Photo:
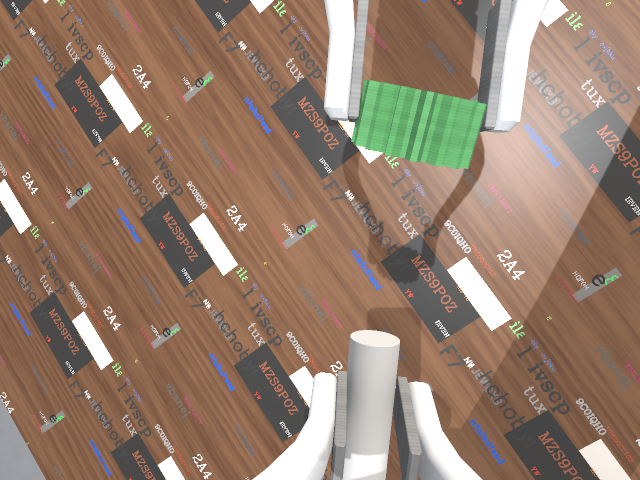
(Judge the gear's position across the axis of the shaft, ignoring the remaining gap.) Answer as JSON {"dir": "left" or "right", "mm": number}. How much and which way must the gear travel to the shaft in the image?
{"dir": "left", "mm": 4}
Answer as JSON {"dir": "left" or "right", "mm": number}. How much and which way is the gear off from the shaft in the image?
{"dir": "right", "mm": 4}
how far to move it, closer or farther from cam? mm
closer, 3 mm
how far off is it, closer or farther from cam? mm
farther, 3 mm
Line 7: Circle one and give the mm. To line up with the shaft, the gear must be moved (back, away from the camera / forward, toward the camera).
Forward, toward the camera, 3 mm
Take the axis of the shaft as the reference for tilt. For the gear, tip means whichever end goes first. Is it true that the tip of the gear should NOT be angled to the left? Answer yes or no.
yes
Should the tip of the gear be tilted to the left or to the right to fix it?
The tip should be tilted to the right.
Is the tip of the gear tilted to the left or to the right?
The tip is tilted to the left.
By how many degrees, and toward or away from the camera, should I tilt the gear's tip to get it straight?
8 degrees, toward the camera.
